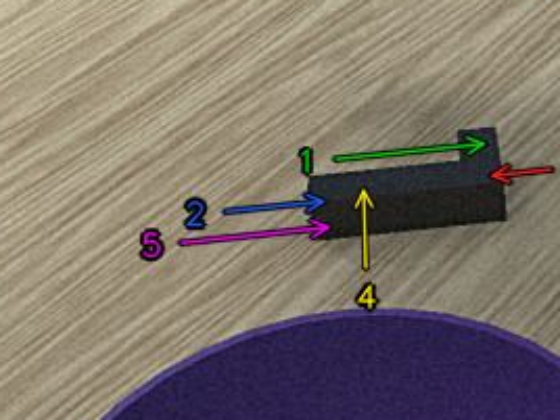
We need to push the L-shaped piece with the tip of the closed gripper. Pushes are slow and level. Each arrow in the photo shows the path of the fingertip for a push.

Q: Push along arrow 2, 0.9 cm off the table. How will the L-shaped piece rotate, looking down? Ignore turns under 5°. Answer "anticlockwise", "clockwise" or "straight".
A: straight
